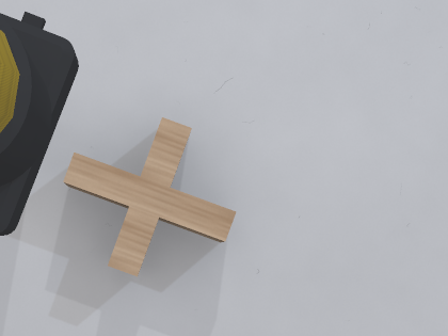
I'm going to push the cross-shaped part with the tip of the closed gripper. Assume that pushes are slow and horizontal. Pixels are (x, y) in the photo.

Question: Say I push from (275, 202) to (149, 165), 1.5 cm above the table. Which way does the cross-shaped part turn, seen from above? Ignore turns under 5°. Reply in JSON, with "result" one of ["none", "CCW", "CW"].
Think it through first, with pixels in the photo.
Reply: In the photo, it goes mostly left.
The center of mass is at (149, 198).
The push's line passes above the center of mass.
Pushing left, above the center of mass, turns it counterclockwise.
Answer: {"result": "CCW"}
